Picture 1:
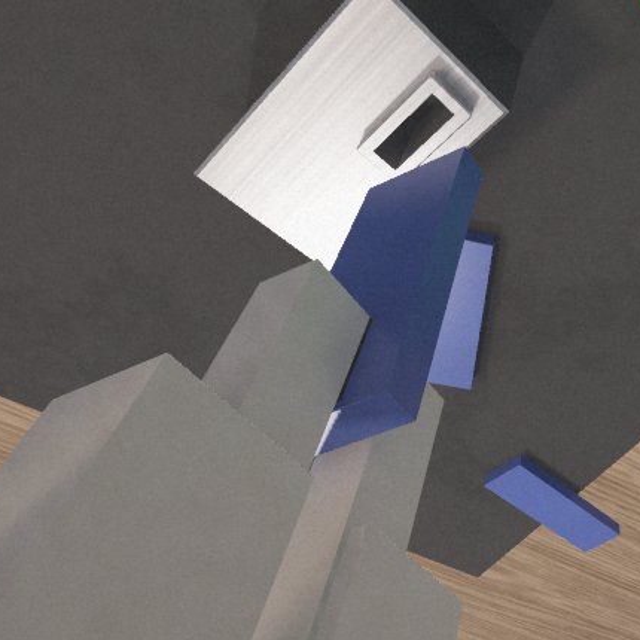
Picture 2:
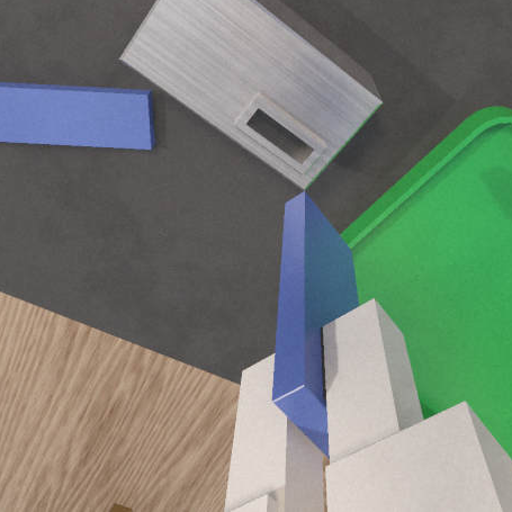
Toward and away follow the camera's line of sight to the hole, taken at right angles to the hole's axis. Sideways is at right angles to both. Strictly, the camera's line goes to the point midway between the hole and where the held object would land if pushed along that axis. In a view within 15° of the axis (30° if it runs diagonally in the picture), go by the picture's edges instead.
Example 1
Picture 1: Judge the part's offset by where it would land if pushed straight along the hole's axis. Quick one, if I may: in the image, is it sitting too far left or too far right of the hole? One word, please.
right
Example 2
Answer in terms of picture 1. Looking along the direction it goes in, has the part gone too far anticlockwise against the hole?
No
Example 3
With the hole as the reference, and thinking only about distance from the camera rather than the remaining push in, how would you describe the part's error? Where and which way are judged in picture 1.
Closer to the camera than the target
